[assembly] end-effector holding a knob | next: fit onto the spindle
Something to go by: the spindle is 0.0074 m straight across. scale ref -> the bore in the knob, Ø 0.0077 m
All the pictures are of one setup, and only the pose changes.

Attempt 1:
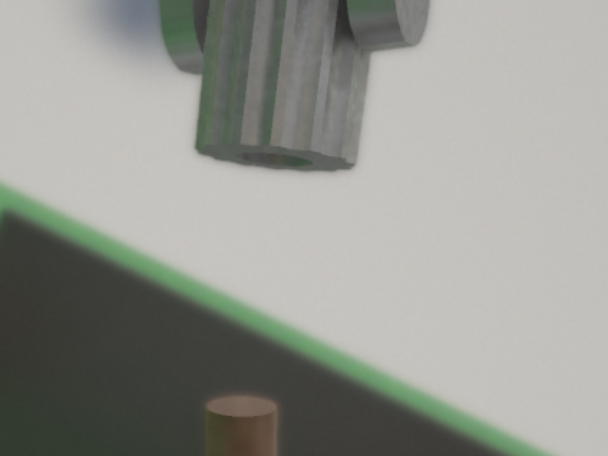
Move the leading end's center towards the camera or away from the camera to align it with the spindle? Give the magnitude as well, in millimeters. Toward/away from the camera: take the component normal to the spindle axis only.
4 mm towards

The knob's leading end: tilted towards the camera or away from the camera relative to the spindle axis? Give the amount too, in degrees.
5 degrees towards
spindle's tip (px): [241, 405]
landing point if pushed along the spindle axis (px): [270, 396]

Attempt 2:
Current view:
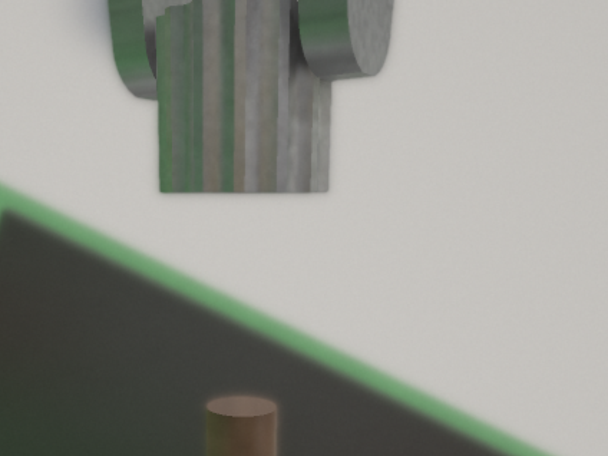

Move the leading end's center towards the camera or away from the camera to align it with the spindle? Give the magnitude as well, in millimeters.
0 mm

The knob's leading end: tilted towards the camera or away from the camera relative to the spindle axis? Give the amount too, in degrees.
0 degrees
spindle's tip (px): [241, 405]
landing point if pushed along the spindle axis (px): [241, 405]

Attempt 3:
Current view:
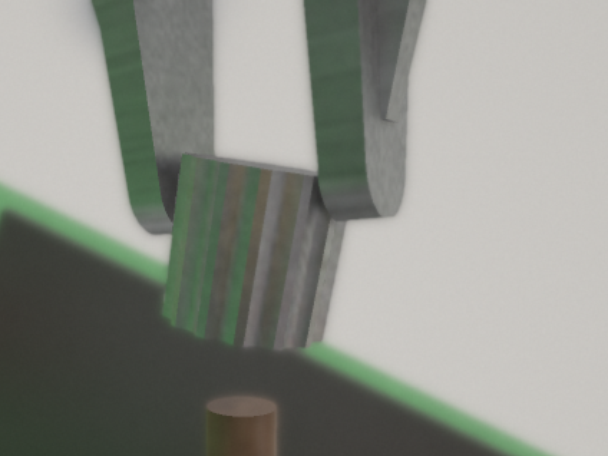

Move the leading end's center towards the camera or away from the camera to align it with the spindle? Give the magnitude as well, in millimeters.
0 mm

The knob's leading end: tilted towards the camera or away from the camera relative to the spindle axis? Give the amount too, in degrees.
5 degrees away
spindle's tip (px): [241, 405]
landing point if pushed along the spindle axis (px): [241, 405]
